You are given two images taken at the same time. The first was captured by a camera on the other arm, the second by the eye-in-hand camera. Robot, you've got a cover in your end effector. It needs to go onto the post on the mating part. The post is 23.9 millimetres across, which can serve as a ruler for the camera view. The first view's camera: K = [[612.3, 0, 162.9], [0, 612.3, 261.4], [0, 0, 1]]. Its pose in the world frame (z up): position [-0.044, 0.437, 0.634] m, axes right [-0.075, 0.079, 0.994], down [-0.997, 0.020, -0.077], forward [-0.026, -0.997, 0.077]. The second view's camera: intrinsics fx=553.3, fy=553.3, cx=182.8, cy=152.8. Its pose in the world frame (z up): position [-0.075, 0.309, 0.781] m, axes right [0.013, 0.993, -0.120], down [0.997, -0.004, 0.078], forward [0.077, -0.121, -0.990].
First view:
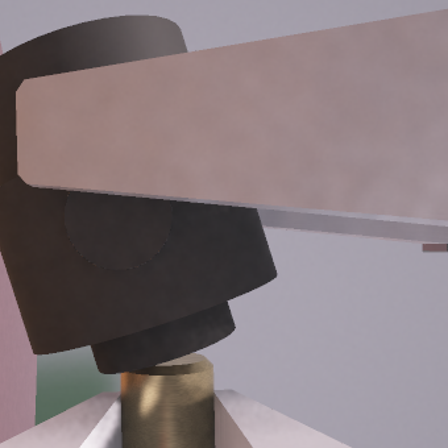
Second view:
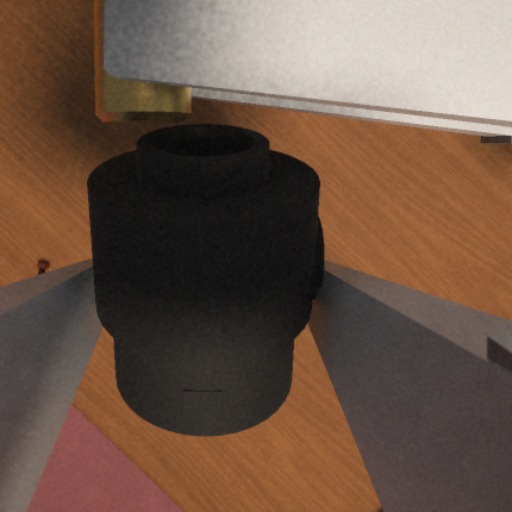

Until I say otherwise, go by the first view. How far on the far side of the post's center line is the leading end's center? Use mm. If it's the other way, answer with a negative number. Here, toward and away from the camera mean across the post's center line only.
-15
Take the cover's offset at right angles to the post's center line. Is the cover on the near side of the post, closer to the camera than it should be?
Yes
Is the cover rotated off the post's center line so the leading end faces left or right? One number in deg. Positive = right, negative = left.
+16
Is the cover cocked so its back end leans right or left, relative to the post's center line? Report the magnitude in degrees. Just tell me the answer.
left, 16°
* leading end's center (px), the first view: [167, 348]
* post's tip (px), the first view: [166, 358]
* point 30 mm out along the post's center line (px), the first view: [164, 240]
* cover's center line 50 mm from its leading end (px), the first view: [101, 141]
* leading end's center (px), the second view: [202, 140]
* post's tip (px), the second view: [143, 121]
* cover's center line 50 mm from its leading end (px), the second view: [203, 314]
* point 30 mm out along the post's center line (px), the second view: [144, 241]
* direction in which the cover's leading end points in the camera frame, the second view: [-0.01, -0.95, -0.31]
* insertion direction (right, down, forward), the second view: [-0.01, -1.00, -0.02]
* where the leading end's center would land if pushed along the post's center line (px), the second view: [202, 121]
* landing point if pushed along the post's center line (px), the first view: [167, 369]
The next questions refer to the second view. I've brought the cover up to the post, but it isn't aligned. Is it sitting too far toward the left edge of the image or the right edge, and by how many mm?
The right edge, 15 mm
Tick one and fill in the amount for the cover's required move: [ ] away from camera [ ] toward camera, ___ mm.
Away from camera, 1 mm
